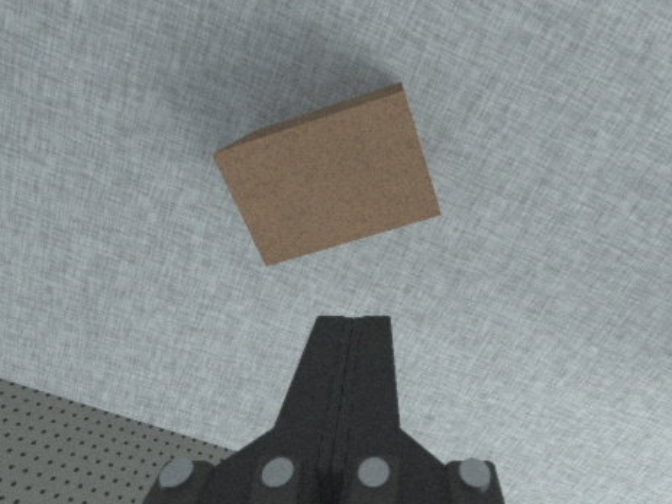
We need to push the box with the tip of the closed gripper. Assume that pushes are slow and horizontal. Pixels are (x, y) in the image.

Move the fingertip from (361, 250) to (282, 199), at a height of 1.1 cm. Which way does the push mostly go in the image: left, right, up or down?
left

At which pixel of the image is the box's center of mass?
(337, 168)

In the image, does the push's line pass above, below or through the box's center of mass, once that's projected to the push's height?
Below it

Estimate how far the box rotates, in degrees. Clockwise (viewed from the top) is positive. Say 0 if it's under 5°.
31
